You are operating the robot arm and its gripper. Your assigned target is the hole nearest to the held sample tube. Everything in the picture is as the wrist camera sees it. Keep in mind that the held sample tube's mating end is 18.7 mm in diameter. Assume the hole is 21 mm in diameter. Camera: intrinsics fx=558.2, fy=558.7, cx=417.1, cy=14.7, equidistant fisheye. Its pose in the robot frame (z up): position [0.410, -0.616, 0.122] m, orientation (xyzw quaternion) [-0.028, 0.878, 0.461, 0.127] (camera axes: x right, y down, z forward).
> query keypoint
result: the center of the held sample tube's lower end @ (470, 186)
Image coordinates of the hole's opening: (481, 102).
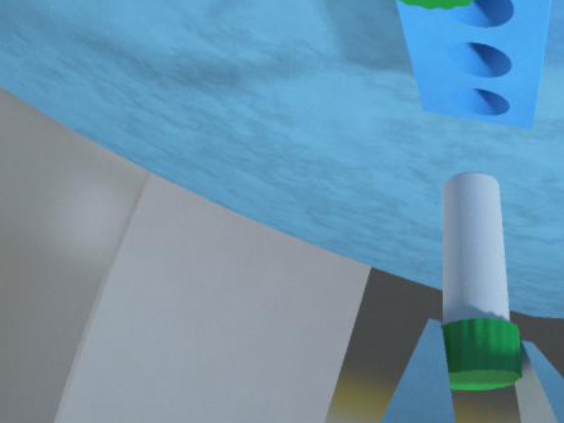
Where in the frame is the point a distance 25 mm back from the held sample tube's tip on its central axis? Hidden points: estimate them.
(473, 252)

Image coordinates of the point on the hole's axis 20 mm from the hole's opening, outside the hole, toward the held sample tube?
(470, 152)

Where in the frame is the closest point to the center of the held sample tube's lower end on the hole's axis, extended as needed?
(461, 189)

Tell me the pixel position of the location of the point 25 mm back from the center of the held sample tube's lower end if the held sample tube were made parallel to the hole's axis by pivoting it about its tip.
(453, 258)

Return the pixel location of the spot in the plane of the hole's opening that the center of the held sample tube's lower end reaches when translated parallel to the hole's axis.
(490, 97)

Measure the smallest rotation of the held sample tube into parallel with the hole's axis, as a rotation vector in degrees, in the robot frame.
[-17, 14, 0]

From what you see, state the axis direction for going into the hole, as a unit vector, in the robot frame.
[0.00, 0.00, -1.00]

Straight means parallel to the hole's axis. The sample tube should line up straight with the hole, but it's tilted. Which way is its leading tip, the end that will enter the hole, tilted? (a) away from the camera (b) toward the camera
a

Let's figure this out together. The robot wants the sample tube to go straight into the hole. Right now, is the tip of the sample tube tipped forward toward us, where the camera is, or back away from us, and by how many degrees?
Back away from us, 18.2 degrees.

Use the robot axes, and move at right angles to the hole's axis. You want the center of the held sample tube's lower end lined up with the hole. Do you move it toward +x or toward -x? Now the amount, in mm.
3.1 mm +x

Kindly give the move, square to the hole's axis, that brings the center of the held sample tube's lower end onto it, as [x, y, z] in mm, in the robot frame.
[3.1, 5.7, 0.0]

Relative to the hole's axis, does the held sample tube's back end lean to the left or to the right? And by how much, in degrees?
12.8° right

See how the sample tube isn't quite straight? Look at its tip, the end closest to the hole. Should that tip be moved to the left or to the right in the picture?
Right

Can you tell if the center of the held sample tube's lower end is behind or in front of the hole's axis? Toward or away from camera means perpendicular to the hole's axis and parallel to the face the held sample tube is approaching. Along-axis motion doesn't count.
In front

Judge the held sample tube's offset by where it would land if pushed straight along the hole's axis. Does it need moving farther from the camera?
Yes.

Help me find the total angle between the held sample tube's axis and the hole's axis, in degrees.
22.1
